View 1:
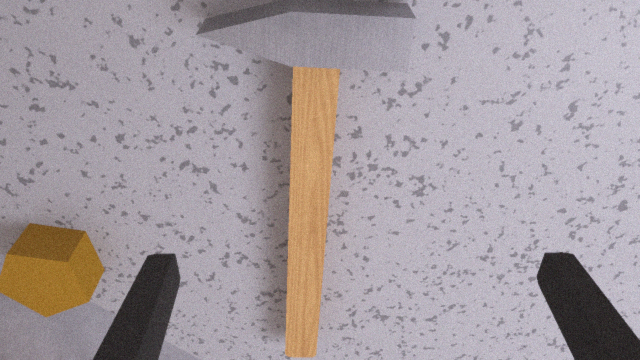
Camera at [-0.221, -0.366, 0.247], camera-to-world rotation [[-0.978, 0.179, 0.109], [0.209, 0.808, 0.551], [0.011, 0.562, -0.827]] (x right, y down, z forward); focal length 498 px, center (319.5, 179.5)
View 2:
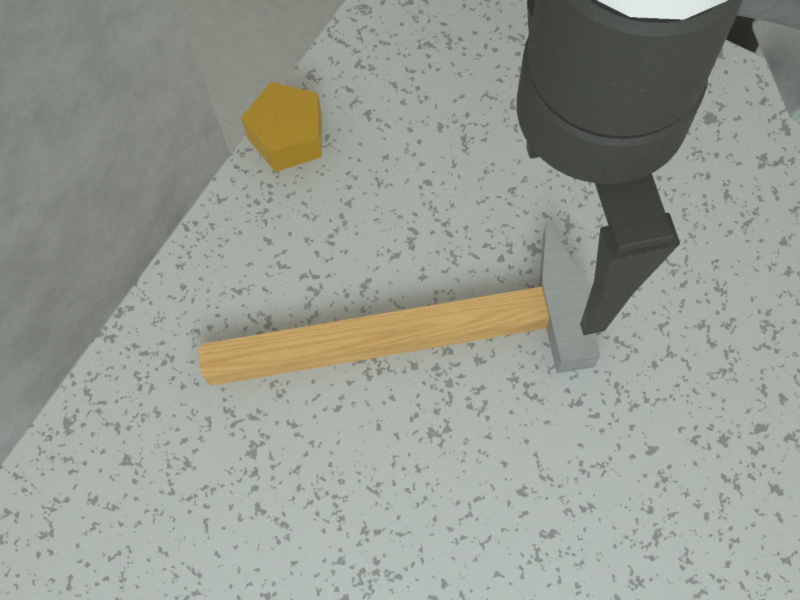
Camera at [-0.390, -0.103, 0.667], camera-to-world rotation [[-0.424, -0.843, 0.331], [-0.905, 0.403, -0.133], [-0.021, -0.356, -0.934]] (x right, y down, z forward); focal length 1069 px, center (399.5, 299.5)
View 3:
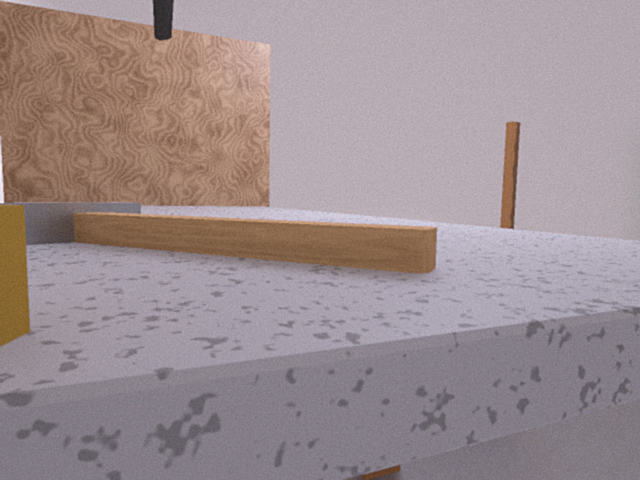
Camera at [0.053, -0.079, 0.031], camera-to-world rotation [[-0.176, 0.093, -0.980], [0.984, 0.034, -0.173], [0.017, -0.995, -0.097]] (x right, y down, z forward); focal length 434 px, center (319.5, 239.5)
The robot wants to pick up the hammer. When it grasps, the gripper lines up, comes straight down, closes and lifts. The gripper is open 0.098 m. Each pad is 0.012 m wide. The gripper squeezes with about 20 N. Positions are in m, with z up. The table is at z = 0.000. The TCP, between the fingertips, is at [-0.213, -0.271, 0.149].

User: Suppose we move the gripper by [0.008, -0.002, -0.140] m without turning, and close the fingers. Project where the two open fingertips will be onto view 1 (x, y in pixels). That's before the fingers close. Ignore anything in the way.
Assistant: [223, 68] and [418, 68]

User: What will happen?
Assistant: It's held firmly, and lifts cleanly.

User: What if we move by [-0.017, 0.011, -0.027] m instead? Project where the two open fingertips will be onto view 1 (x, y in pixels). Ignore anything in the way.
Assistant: [259, 223] and [560, 222]

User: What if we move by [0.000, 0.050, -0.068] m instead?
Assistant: [255, 238] and [478, 238]

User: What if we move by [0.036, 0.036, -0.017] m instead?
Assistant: [129, 322] and [412, 321]
